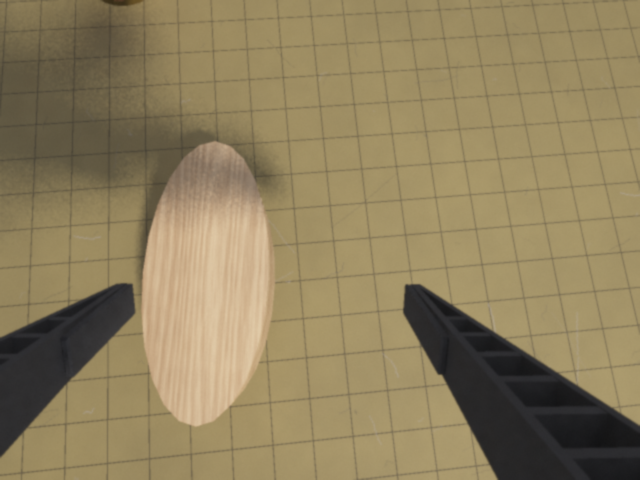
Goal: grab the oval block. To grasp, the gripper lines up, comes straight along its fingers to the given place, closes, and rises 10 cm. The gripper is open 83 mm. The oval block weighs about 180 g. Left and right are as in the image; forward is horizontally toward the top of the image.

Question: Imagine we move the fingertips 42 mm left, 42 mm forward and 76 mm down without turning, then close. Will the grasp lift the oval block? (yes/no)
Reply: yes

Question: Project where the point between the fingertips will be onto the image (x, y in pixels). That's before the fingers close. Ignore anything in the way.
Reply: (201, 221)

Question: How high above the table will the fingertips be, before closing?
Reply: 42 mm
